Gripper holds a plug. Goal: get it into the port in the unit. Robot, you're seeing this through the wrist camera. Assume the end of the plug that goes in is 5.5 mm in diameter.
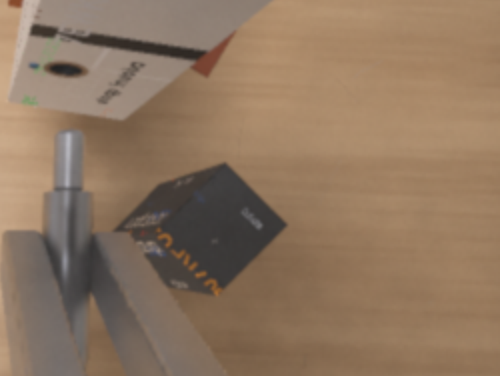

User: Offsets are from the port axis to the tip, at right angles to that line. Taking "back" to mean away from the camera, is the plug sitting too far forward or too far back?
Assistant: too far forward
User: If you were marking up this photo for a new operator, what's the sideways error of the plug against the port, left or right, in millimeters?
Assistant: Right, 2.5 mm
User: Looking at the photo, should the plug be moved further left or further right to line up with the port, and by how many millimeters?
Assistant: Further left, 2.5 mm
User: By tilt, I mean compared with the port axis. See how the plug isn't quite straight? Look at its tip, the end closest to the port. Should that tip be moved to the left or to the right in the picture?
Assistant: Right
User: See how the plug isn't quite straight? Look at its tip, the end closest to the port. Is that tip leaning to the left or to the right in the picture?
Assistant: Left
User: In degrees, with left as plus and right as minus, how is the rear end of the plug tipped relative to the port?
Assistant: -8°
